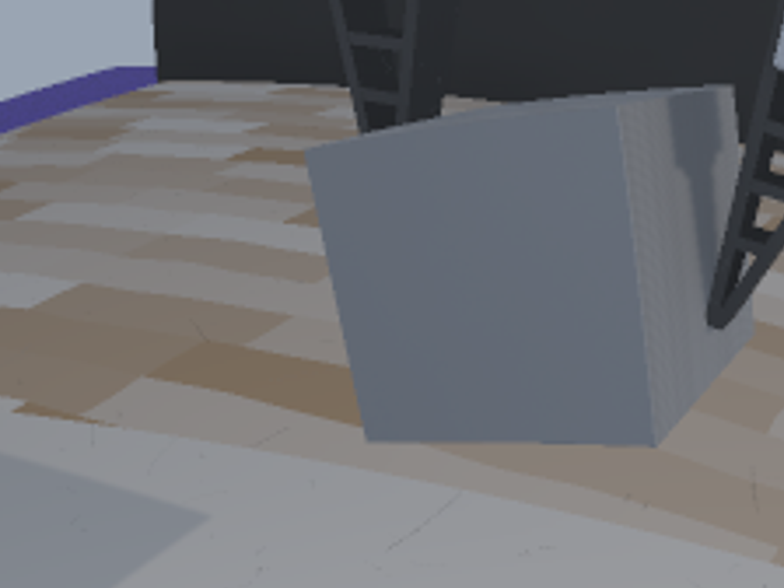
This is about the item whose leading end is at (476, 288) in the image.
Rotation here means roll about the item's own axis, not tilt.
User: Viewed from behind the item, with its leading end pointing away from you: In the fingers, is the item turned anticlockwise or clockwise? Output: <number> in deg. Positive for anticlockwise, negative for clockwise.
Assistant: -19
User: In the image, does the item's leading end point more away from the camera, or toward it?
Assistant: Toward
